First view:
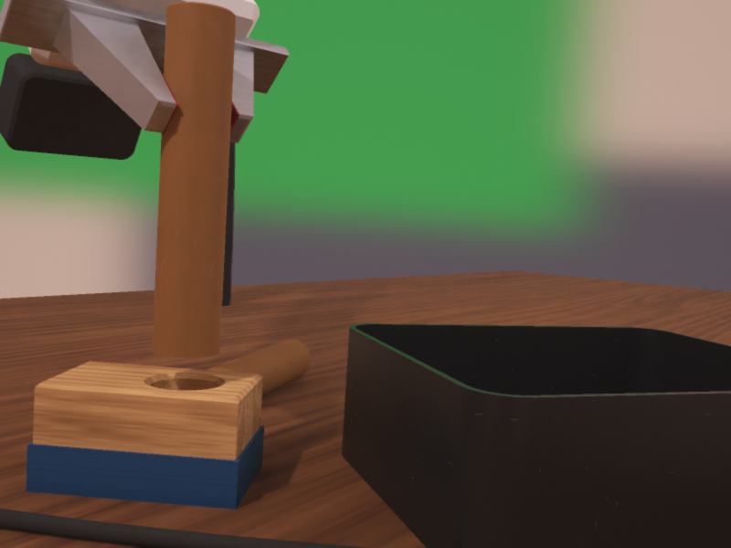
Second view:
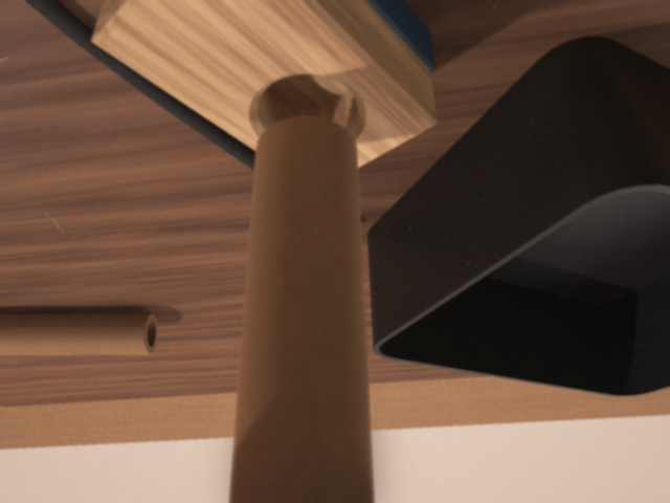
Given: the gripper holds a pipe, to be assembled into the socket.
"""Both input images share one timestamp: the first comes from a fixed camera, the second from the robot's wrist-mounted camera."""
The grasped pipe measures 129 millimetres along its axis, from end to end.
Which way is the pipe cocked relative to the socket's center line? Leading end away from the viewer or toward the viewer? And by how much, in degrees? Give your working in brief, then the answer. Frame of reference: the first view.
If it were straight, the pipe would be seen about 79° from end-on
It's seen about 79° from end-on
Its rear end leans 79 - 79 = 0°
Answer: 0 degrees
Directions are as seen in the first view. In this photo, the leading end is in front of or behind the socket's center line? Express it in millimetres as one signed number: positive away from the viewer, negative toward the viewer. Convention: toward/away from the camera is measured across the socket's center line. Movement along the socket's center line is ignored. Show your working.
The first view: leading end at (186, 351), socket at (185, 381)
The second view: leading end at (306, 152), socket at (307, 119)
Let g be the gap along the axis, d the offset away from the first view's camera, and s the offset to the right in the first view
s ≈ -0.1 mm
In the first view it looks 11.3 mm out along the axis: 0.97 g + 0.22 d = 11.3
In the second view it looks 8.2 mm out along the axis: 0.71 g - 0.61 d + 0.34 s = 8.2
Solving: g = 11.6 mm, d = 0.0 mm
Answer: 0.0
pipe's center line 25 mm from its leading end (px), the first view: (189, 287)
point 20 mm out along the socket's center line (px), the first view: (187, 330)
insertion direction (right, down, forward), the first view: [-0.06, 1.00, 0.08]
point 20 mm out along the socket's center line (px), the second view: (306, 179)
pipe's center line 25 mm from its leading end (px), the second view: (305, 236)
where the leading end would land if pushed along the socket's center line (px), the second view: (307, 118)
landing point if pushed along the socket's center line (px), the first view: (185, 381)
